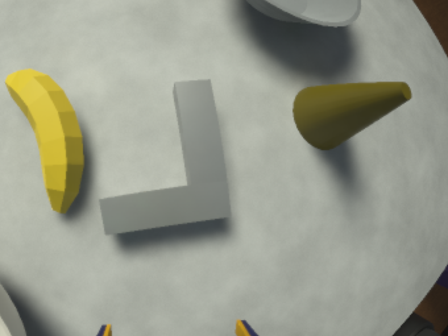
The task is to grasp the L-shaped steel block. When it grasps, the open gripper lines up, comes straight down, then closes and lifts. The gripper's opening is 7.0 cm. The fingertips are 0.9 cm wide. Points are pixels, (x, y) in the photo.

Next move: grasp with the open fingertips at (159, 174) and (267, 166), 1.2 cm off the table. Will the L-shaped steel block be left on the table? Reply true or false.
false
